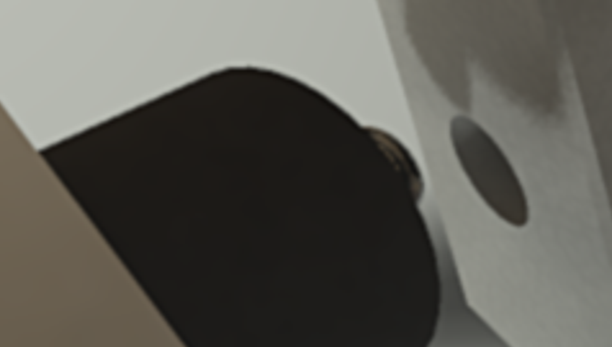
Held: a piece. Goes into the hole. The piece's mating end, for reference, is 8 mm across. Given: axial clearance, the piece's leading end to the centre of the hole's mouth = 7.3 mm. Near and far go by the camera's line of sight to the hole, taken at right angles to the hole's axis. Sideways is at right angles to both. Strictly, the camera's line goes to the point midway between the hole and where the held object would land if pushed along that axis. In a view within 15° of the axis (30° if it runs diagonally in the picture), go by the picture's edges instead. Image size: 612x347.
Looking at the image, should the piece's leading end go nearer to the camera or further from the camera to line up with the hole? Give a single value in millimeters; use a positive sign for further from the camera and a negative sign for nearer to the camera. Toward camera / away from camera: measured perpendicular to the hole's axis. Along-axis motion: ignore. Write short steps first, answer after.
Leading end at (381, 169), hole at (487, 169)
Gap along the axis ≈ 7.3 mm
Pushed straight in, it lands at (462, 140)
Its miss has a component of 6.2 px further from the camera
Scale that way ≈ 4.63 px/mm
Offset = 6.2 / 4.63 = 1.3 mm
Answer: -1.3
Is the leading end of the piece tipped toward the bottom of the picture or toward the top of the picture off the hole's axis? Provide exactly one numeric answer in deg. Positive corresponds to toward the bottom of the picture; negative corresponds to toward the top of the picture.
-5
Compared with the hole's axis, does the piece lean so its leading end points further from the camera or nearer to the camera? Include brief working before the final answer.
If it were straight, the piece would be seen about 73° from end-on
It's seen about 42° from end-on
Its rear end leans 73 - 42 = 31° nearer to the camera, so its leading end points further from the camera
Answer: further
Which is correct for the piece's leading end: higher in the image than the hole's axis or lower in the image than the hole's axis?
higher
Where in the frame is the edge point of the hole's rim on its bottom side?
(521, 226)
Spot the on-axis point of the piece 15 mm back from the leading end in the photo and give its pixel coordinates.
(264, 229)
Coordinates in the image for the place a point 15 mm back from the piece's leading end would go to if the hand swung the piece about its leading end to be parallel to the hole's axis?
(216, 228)
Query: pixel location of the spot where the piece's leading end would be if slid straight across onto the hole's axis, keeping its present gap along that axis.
(403, 199)
